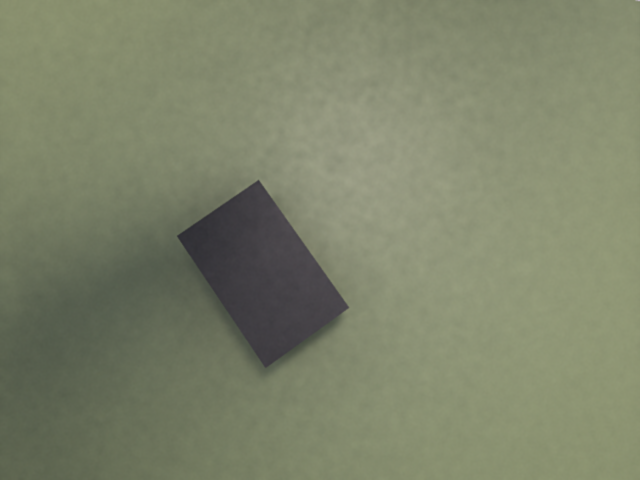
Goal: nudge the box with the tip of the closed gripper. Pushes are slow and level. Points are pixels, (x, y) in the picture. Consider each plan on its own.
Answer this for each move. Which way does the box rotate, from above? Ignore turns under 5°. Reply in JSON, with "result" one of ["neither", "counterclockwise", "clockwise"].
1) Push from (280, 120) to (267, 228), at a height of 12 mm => {"result": "counterclockwise"}
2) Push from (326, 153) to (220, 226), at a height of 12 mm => {"result": "counterclockwise"}
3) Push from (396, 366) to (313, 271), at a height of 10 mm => {"result": "counterclockwise"}
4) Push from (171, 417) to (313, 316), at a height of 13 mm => {"result": "counterclockwise"}
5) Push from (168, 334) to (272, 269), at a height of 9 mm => {"result": "neither"}
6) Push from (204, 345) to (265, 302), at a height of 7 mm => {"result": "counterclockwise"}
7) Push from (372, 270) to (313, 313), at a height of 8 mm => {"result": "clockwise"}
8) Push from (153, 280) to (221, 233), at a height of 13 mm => {"result": "clockwise"}
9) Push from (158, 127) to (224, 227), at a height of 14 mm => {"result": "neither"}
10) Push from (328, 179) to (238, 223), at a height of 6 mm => {"result": "counterclockwise"}
